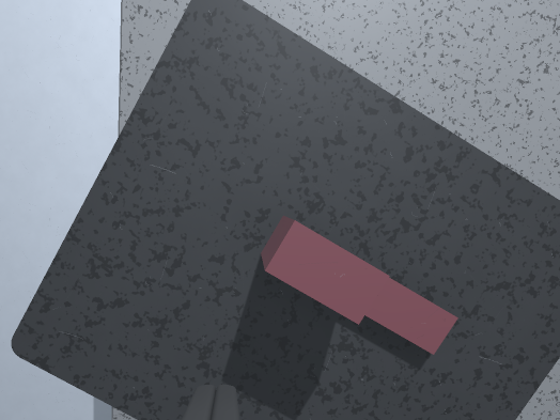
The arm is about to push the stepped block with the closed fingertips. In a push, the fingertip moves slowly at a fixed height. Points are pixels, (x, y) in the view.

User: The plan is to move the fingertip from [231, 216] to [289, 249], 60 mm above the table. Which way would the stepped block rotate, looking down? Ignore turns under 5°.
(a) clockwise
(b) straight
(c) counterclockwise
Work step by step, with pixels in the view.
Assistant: In the view, it goes mostly right.
The center of mass is at [333, 272]. Projected to the push's height, it's at [344, 281].
The push's line passes through the center of mass.
Pushing right, through the center of mass, slides it with almost no turn.
Answer: b
